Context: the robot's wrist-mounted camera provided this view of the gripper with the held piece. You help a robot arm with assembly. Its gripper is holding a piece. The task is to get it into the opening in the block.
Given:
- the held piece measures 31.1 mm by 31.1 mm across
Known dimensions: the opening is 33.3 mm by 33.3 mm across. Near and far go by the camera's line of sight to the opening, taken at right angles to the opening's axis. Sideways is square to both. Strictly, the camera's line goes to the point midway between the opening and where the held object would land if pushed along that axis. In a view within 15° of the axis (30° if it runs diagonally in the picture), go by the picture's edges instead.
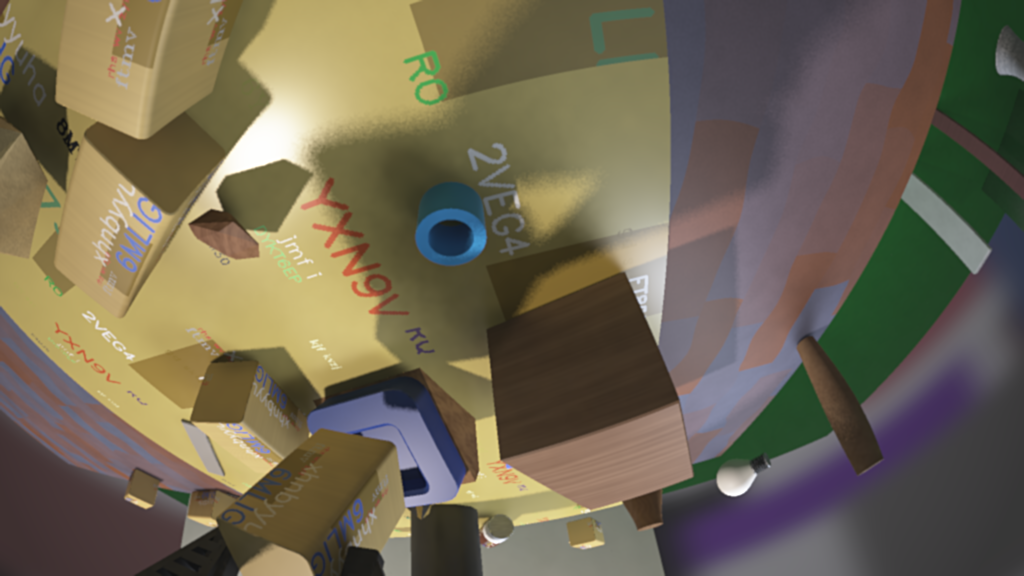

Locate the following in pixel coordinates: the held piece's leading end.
(361, 471)
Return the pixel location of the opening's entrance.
(379, 465)
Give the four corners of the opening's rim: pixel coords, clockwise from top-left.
(333, 439), (393, 425), (428, 490), (368, 498)
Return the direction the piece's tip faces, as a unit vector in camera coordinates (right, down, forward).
[0.14, -0.17, 0.98]
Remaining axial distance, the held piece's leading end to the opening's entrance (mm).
27.9 mm
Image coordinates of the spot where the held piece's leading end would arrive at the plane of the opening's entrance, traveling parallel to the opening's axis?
(391, 433)
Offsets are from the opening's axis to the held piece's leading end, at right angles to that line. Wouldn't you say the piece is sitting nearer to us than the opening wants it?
Yes
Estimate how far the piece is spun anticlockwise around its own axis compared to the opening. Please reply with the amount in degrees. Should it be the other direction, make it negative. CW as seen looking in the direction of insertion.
-22
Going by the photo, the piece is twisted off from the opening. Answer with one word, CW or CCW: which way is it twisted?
CW
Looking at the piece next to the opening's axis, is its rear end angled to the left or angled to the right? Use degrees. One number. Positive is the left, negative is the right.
1
